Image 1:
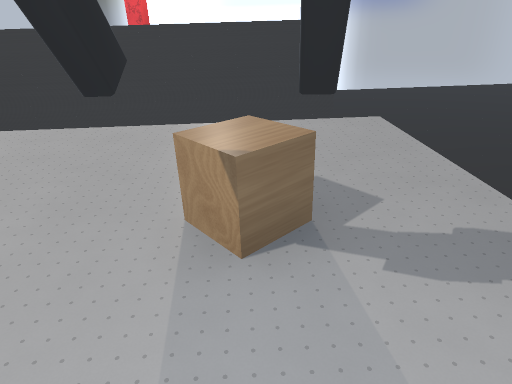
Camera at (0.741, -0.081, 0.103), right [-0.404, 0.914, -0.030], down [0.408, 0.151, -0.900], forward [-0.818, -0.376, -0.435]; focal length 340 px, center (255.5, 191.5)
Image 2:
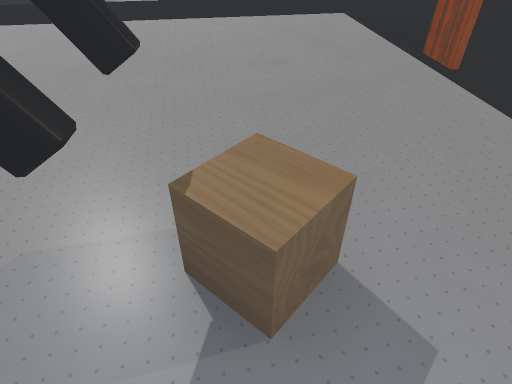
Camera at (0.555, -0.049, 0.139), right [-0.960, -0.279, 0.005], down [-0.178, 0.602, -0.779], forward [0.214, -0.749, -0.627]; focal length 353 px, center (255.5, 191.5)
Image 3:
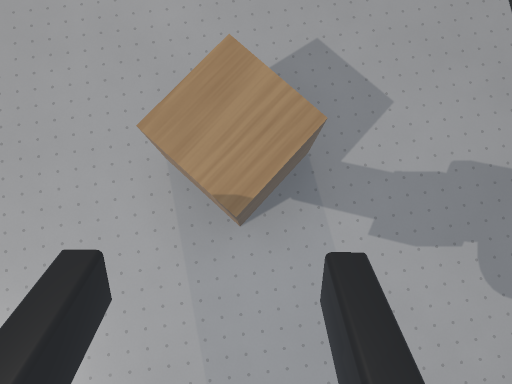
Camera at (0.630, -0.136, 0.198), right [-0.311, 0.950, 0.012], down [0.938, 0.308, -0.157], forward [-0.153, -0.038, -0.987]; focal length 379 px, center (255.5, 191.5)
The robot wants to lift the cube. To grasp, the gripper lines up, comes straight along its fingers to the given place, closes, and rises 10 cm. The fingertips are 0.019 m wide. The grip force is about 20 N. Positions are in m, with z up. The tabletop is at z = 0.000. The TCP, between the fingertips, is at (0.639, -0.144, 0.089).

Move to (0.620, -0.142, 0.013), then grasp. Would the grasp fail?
Yes

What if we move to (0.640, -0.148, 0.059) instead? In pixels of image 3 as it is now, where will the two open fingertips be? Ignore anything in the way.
(126, 269) and (293, 271)

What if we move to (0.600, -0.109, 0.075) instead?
(266, 191) and (447, 193)
